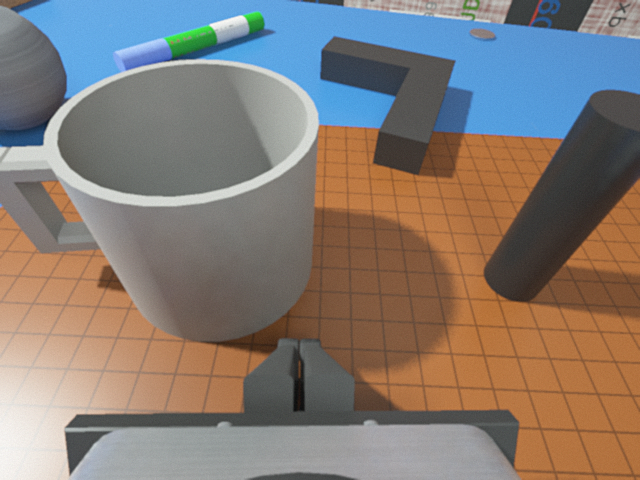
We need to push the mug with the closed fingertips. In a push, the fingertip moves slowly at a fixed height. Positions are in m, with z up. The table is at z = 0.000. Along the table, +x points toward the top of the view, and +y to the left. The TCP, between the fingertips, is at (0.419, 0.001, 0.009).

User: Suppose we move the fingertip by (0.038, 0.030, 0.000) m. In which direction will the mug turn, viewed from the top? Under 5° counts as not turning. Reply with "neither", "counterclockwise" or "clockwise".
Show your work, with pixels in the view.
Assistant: The push goes from (299, 363) to (233, 277).
In the view, it goes mostly up.
The center of mass is at (198, 214). Projected to the push's height, it's at (208, 248).
The push's line passes through the center of mass.
Pushing up, through the center of mass, slides it with almost no turn.
Answer: neither

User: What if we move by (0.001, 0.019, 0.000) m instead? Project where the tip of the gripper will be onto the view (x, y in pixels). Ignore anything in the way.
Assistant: (249, 361)
